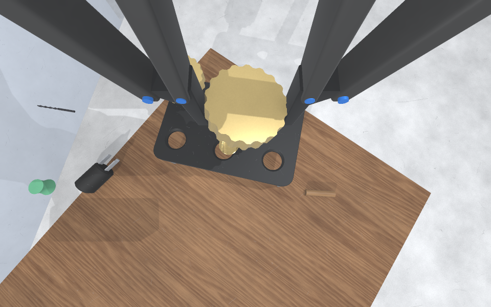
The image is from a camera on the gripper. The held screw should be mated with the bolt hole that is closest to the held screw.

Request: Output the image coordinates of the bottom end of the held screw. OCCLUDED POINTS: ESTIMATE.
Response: (228, 145)
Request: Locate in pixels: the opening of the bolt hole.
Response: (223, 149)
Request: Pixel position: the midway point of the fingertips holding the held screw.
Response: (245, 116)
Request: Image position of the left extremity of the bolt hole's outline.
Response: (214, 149)
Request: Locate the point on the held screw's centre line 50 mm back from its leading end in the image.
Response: (235, 129)
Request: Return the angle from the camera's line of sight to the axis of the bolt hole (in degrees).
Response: 14°
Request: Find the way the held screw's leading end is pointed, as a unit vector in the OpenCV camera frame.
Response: [-0.19, 0.21, 0.96]
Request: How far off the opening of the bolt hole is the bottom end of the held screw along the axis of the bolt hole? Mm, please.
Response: Hard to tell from nearly end-on: about 5 to 28 mm. A look from the side would help.
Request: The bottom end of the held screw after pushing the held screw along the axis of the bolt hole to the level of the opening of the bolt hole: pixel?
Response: (229, 149)
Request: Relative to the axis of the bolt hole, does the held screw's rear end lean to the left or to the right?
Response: right
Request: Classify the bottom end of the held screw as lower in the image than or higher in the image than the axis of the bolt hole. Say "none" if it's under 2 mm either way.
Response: none
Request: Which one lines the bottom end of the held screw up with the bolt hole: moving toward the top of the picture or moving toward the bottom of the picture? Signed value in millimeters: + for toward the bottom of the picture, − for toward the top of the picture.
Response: 0.2
